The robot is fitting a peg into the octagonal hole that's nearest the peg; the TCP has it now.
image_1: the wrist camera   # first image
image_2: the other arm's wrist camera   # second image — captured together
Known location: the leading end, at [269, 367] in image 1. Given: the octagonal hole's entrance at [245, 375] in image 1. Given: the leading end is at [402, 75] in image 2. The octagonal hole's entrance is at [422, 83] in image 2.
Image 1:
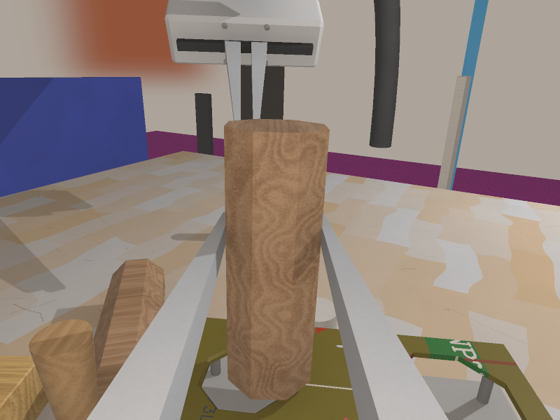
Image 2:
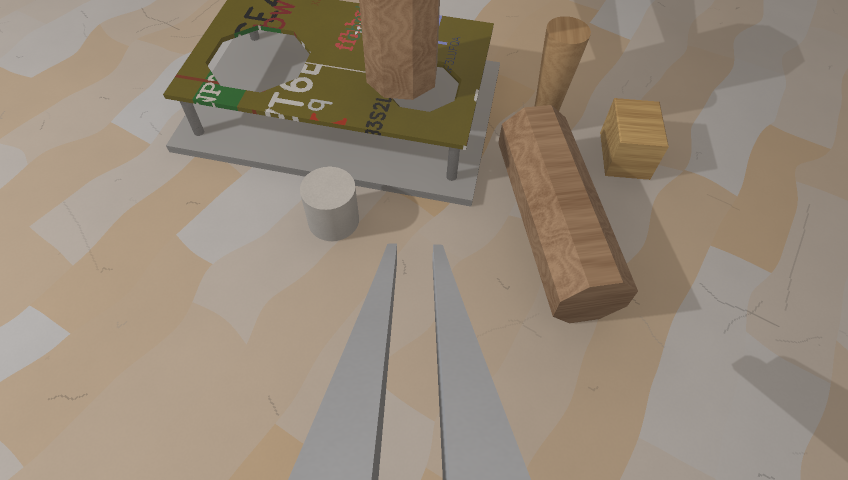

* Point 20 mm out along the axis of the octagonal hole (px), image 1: [245, 333]
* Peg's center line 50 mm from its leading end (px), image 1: [272, 252]
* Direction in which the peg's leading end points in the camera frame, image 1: [-0.03, 0.94, 0.34]
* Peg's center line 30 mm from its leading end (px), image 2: [400, 17]
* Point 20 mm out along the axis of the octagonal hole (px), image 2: [423, 47]
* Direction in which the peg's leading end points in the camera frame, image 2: [-0.02, 0.54, 0.84]
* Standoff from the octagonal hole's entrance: 3.9 mm
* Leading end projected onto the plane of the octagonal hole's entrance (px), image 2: [402, 81]
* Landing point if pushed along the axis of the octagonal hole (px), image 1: [269, 375]
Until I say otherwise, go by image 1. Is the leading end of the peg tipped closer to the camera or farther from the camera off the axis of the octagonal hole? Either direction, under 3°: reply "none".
none
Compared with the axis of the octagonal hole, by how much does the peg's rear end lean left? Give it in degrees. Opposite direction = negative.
-1
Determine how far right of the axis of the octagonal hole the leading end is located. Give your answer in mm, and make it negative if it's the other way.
+9.4
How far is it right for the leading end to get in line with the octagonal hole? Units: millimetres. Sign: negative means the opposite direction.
-9.4
